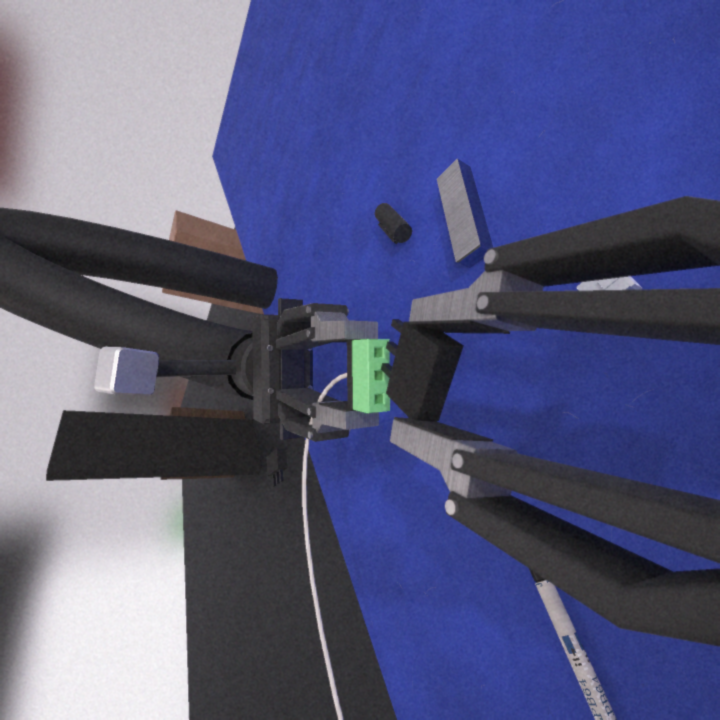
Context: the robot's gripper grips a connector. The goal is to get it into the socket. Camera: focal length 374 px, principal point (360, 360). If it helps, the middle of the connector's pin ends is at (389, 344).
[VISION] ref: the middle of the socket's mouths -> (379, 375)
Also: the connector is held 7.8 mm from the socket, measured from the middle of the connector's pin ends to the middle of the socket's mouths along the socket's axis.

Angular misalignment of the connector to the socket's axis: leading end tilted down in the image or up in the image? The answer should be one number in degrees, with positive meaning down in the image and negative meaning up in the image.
-27

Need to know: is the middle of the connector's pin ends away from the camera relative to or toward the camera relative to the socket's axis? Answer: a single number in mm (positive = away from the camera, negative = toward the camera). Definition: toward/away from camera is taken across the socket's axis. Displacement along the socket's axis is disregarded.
+0.5

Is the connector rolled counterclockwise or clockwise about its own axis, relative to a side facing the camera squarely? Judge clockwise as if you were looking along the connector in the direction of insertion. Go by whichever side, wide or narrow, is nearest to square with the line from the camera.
Counterclockwise

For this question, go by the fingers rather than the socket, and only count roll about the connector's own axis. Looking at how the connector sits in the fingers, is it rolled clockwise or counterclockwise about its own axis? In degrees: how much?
Counterclockwise, 12 degrees
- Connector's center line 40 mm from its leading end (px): (438, 385)
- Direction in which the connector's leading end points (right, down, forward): [-0.45, -0.45, 0.77]
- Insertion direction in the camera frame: [-0.51, -0.01, 0.86]
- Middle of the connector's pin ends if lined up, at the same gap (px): (388, 376)
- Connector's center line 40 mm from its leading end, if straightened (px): (446, 342)
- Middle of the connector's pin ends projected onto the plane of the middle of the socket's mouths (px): (380, 345)
